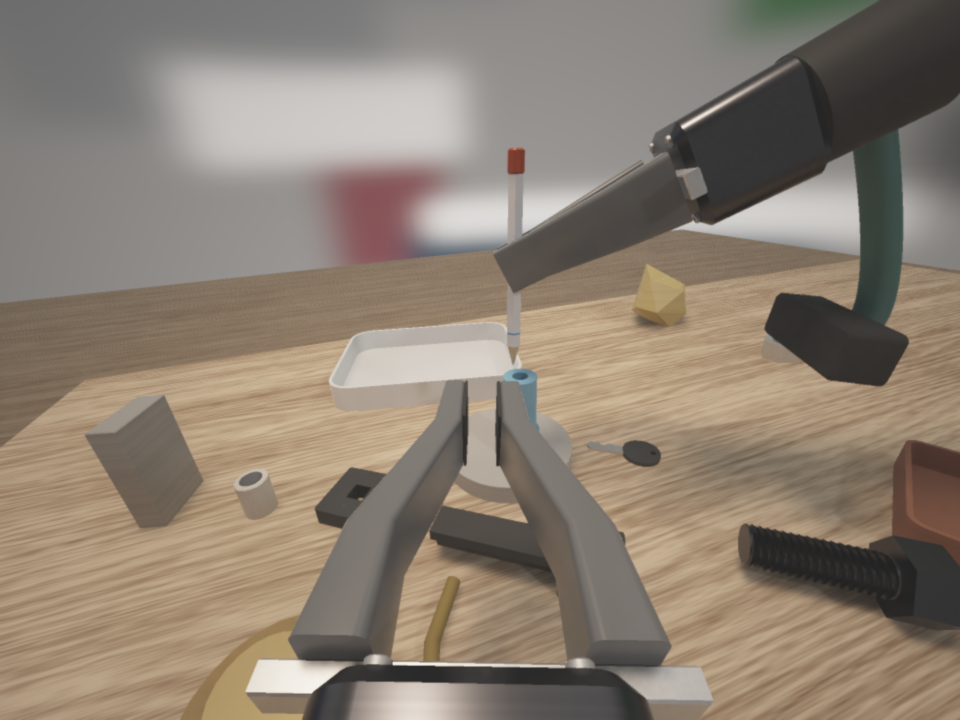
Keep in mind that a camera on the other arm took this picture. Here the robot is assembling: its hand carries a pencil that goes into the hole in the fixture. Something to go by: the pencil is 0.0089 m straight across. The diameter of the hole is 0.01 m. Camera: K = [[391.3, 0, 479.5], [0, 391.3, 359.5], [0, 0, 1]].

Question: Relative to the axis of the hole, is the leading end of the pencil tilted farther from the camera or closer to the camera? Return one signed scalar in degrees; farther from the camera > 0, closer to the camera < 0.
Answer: -2
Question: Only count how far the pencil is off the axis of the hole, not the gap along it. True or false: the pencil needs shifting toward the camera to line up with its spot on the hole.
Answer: True
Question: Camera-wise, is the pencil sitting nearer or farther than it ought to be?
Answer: farther
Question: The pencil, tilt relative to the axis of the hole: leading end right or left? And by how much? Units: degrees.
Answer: Left, 1°
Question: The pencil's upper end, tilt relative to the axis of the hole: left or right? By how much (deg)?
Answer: Right, 1°
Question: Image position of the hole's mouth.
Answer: x=520, y=376
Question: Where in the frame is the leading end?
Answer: x=513, y=364
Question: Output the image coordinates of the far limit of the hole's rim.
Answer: x=520, y=372
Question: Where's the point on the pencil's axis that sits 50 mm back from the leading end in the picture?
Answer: x=514, y=283
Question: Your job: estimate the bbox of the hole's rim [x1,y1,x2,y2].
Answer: [512, 372, 528, 380]
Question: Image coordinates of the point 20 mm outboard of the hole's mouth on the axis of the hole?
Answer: x=520, y=346
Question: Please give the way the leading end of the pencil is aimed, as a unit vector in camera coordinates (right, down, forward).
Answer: [0.02, 0.91, 0.41]
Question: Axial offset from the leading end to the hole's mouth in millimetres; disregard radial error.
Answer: 6.9 mm
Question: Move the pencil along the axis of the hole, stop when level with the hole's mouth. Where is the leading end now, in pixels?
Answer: x=513, y=374
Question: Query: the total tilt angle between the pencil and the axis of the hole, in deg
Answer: 2°
